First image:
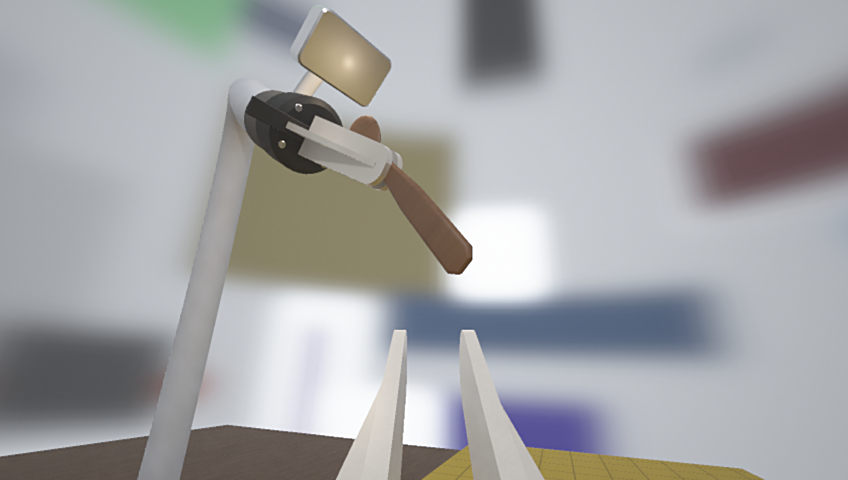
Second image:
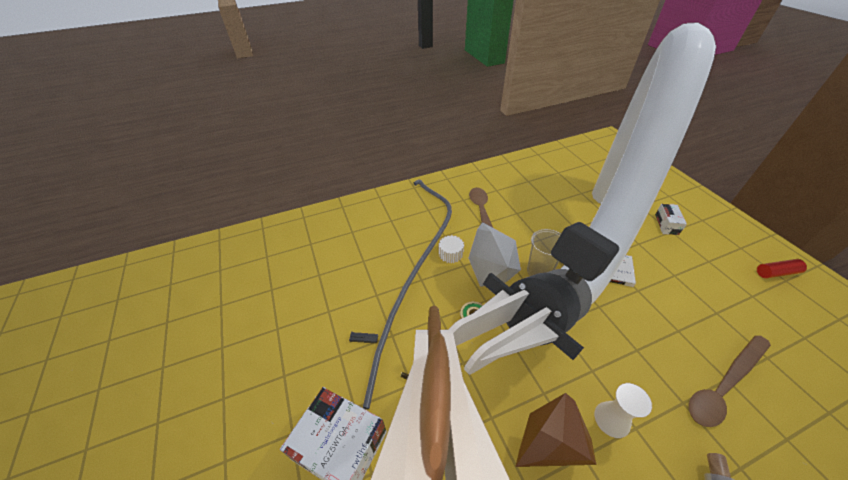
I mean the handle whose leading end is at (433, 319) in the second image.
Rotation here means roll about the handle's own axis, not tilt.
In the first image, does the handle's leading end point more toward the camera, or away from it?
Toward
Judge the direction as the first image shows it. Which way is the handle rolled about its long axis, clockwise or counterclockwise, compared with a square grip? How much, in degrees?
Counterclockwise, 4°
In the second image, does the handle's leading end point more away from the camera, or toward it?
Away
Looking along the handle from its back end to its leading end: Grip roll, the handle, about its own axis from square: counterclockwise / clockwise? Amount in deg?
Clockwise, 4°
